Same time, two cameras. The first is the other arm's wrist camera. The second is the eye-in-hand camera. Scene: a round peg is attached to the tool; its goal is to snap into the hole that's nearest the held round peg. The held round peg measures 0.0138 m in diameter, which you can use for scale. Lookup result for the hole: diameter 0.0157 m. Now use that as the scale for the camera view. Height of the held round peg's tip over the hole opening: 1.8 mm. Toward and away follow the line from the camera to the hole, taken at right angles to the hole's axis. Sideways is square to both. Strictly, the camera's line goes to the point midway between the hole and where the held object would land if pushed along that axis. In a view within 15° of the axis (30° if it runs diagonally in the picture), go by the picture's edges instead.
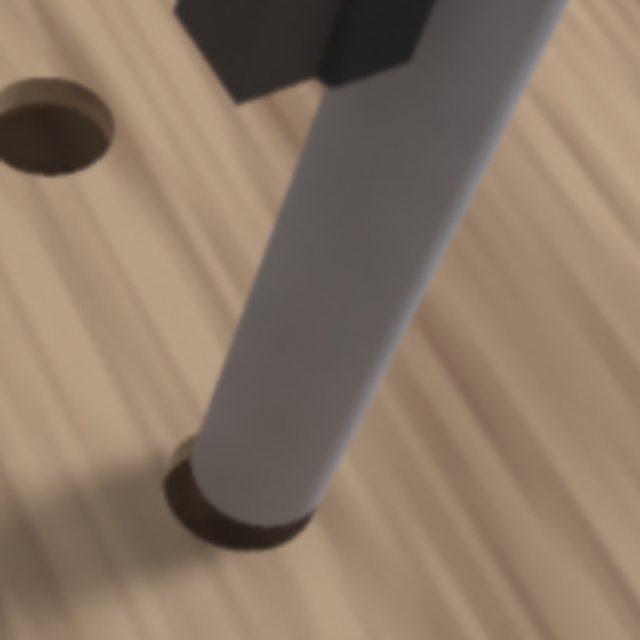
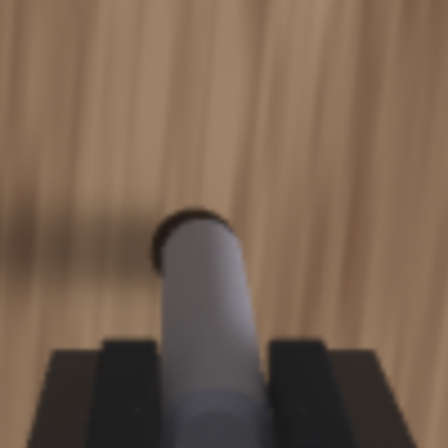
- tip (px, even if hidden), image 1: (256, 475)
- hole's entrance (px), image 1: (239, 487)
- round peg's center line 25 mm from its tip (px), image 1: (312, 344)
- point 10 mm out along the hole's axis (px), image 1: (256, 432)
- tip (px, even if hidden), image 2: (202, 255)
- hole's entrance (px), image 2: (194, 251)
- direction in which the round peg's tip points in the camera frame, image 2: [0.00, -0.30, 0.95]
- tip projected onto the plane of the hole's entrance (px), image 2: (201, 253)
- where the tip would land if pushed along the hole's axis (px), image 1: (252, 485)
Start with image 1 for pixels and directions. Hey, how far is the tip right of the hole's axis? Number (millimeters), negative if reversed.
1
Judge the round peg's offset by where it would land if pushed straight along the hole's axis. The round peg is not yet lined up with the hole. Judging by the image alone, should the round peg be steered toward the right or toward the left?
Toward the left
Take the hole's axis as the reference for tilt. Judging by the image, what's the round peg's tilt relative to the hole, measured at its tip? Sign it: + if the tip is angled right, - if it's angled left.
-3°
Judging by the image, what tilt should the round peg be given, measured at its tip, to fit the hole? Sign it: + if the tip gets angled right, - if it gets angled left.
3°
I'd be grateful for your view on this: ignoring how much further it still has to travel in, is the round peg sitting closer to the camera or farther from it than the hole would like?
farther
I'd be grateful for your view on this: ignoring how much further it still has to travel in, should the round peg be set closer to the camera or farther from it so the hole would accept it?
closer
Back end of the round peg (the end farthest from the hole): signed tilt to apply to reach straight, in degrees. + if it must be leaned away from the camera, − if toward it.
4°
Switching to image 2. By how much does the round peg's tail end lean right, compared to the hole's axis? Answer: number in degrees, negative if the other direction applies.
0
